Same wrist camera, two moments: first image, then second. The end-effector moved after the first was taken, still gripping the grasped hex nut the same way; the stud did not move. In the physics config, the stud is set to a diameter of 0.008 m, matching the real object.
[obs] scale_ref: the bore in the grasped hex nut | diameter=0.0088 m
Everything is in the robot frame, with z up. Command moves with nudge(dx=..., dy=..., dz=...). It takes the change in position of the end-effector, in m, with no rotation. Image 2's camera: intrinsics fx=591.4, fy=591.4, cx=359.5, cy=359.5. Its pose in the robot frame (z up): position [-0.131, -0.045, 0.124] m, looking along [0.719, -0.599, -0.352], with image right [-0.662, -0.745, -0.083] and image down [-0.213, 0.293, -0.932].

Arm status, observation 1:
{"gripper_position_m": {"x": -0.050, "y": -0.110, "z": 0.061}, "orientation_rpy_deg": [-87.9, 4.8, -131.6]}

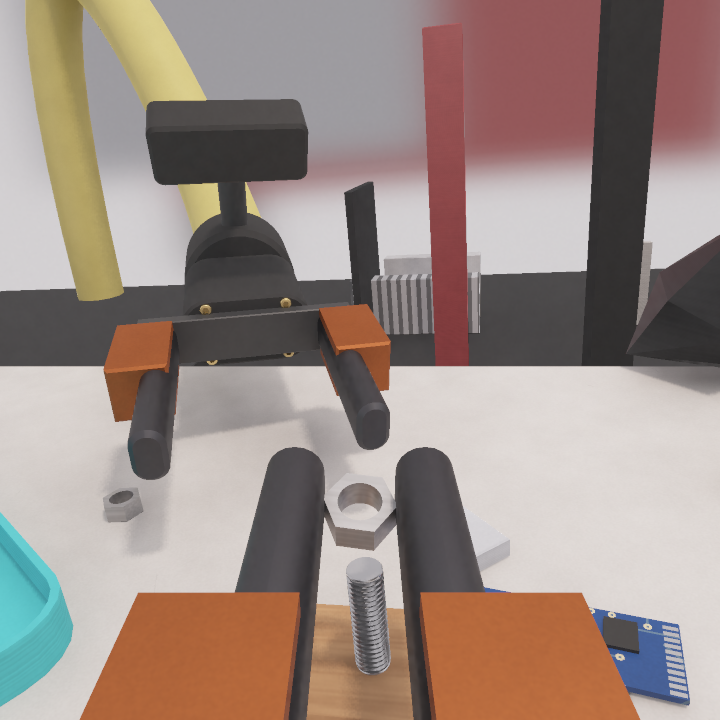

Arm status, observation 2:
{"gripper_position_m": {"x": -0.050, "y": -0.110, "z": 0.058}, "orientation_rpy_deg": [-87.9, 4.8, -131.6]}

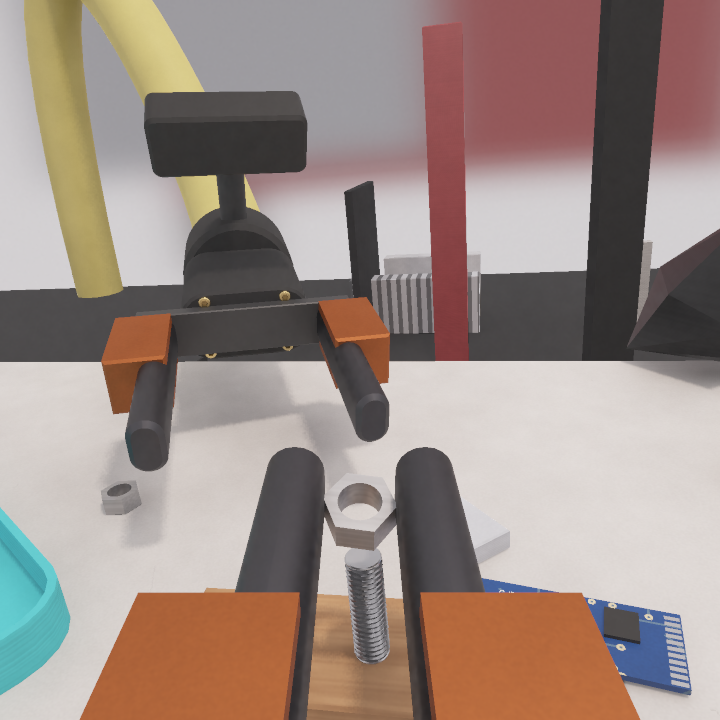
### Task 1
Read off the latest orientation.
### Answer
[-87.9, 4.8, -131.6]

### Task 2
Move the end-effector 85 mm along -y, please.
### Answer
nudge(dx=0.000, dy=-0.085, dz=0.000)
